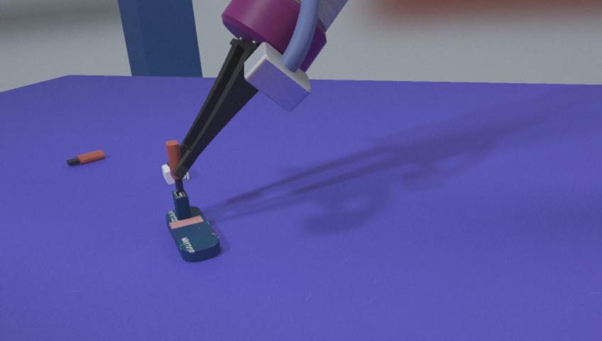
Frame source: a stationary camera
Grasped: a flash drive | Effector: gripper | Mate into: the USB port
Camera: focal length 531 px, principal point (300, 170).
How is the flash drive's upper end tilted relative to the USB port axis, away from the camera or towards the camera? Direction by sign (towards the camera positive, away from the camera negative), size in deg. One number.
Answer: -2

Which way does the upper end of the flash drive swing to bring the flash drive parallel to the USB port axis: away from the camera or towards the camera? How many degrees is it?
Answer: 2° towards
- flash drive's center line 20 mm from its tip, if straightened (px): (176, 167)
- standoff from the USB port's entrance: 3 mm

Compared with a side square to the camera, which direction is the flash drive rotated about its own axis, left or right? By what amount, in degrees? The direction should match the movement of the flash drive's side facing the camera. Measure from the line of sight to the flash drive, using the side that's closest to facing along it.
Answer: Hard to tell from this view: somewhere between 12° left and 20° right. A closer look or another angle would help.

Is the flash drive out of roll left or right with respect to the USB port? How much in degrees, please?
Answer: Can't tell exactly from this view: somewhere between 12° left and 20° right. I'd look again from closer, or from another side.
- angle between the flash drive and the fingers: 44°

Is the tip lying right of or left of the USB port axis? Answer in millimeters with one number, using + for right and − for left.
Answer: 1

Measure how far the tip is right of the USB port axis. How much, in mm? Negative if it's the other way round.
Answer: 1

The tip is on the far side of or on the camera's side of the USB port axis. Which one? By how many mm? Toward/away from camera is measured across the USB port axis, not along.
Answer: Hard to tell from this view: probably between 4 mm to the camera's side and 6 mm to the far side. I'd look again from closer, or from another side.
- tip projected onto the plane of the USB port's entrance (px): (180, 193)
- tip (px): (180, 190)
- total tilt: 2°
